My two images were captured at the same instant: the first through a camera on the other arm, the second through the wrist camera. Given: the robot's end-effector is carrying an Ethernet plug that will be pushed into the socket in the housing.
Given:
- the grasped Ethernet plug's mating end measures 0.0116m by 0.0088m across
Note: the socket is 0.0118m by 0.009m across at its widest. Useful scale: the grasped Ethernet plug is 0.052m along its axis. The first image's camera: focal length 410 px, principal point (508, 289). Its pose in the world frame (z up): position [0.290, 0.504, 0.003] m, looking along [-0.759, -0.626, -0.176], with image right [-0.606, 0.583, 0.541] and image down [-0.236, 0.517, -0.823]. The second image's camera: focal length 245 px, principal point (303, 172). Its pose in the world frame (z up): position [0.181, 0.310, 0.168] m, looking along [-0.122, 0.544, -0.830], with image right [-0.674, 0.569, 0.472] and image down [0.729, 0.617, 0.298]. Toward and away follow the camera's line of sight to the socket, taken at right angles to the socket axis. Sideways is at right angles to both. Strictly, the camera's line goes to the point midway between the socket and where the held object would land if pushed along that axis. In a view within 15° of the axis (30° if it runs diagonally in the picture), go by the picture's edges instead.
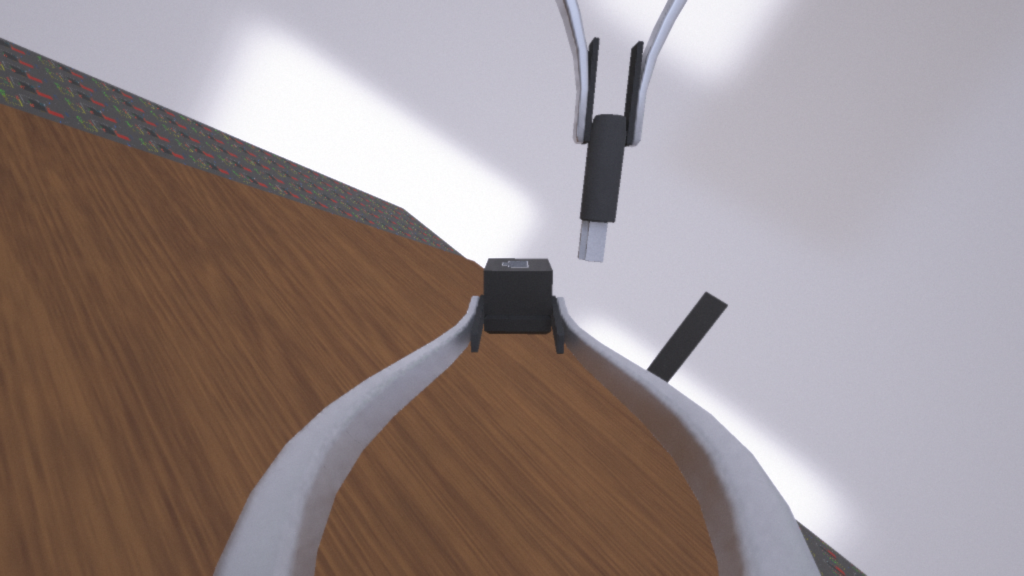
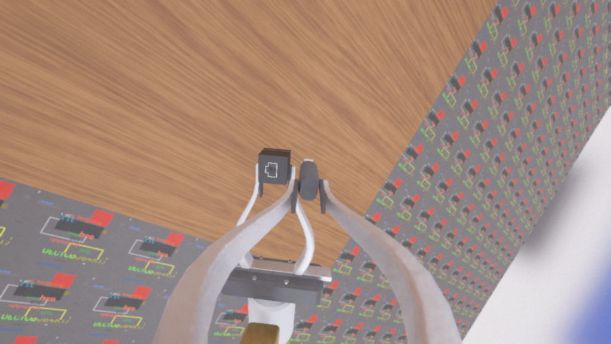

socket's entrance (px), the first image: (518, 264)
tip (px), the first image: (592, 259)
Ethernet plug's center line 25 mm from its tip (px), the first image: (599, 194)
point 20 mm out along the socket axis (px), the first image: (518, 210)
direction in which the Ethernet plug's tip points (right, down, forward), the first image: [-0.08, 0.98, 0.20]
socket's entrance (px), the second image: (272, 170)
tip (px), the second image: (307, 166)
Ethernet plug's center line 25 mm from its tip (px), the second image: (308, 175)
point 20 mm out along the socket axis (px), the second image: (267, 178)
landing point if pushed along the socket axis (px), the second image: (307, 165)
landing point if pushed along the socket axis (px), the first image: (592, 261)
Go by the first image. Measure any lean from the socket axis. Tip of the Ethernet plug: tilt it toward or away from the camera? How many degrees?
Away, 3°
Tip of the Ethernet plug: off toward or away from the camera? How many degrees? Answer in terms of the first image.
Toward, 3°
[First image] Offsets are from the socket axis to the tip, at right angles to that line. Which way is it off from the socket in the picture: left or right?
Right
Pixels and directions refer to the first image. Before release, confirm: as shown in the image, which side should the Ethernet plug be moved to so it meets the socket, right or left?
Left
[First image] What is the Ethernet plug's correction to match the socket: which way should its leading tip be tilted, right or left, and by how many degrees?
Right, 4 degrees
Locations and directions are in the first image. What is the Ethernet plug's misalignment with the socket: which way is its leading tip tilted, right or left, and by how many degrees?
Left, 4 degrees
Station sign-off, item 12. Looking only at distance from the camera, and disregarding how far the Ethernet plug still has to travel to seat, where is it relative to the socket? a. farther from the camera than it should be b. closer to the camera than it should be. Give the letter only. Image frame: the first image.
a
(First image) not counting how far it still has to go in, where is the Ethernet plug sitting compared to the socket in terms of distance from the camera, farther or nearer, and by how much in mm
farther, 9.4 mm
